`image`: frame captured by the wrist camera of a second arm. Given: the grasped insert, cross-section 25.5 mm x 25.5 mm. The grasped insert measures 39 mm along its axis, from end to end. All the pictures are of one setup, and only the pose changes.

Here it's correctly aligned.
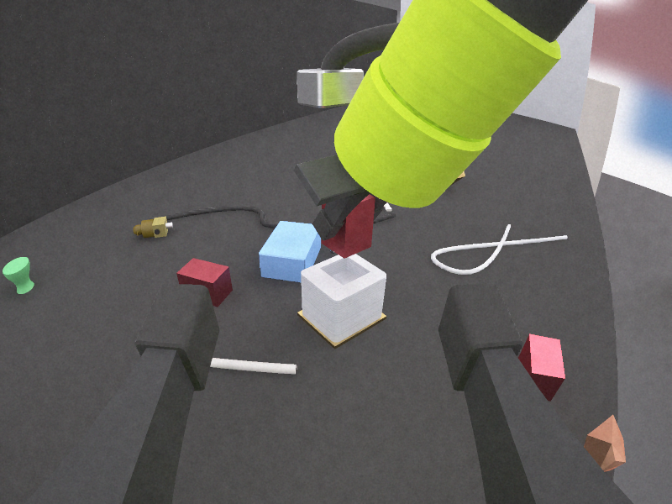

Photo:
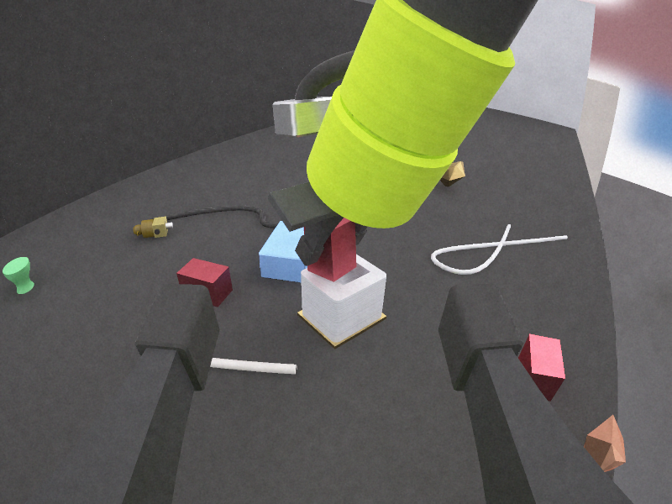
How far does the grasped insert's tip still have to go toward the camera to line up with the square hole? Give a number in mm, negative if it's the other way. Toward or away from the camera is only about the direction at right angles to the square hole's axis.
-4.3
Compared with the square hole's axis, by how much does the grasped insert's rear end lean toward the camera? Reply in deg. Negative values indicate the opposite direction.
-4
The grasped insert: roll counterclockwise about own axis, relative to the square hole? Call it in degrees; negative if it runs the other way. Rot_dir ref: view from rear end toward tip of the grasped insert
+10
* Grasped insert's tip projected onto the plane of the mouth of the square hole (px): (332, 272)
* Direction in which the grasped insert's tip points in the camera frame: [0.06, 0.89, 0.45]

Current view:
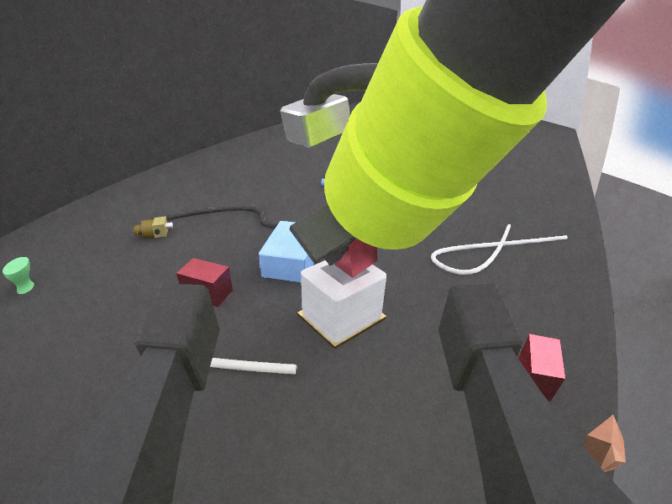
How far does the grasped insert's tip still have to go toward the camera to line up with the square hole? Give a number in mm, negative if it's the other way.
+6.6
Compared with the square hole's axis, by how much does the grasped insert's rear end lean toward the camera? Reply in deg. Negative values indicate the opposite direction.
+9
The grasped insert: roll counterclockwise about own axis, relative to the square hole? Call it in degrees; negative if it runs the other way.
0
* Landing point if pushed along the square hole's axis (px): (353, 265)
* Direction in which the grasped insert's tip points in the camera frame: [0.13, 0.76, 0.64]
